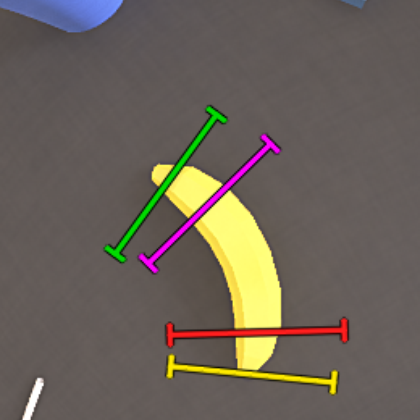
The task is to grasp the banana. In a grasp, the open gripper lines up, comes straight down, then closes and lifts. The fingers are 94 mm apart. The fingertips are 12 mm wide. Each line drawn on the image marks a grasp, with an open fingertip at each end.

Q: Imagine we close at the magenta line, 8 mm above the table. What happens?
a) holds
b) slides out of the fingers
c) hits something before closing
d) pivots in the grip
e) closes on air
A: a
